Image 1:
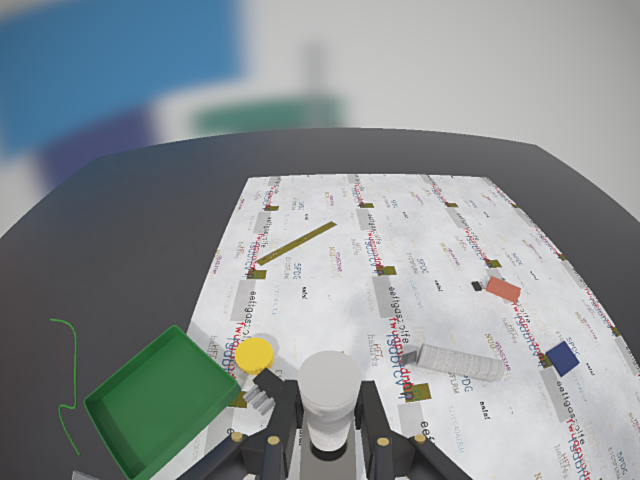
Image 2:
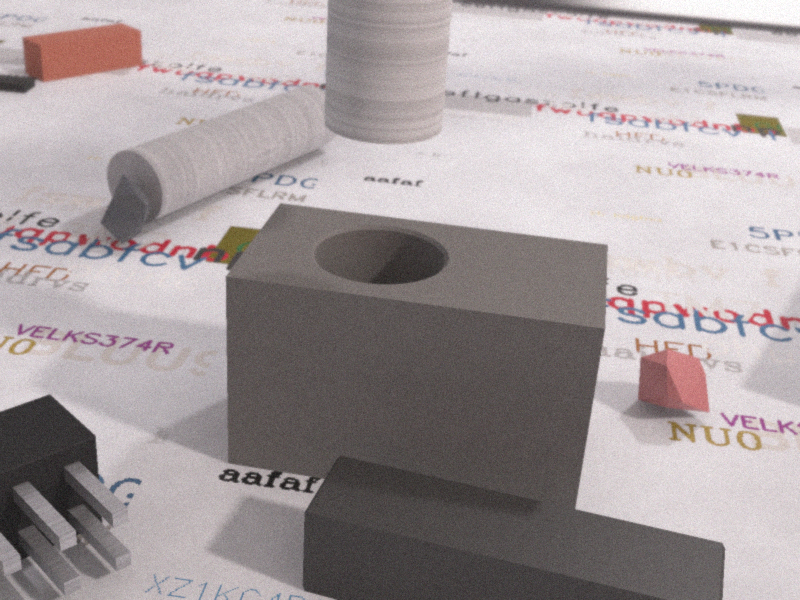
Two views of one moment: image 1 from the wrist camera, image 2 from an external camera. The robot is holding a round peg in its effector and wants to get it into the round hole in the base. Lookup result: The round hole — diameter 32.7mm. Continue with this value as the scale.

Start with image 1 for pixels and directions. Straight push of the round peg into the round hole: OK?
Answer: Yes. It's lined up and straight, so push it straight in.
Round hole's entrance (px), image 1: (328, 443)
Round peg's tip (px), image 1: (328, 434)
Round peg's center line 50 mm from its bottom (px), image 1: (328, 416)
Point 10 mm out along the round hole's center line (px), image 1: (328, 441)
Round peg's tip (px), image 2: (383, 124)
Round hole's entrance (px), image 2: (379, 253)
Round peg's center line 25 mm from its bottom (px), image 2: (389, 17)
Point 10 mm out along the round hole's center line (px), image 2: (382, 216)
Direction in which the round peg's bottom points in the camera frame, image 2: [-0.06, 0.89, 0.46]
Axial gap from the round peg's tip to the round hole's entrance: 33 mm
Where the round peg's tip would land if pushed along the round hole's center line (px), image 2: (376, 252)
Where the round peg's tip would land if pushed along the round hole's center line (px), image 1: (328, 442)
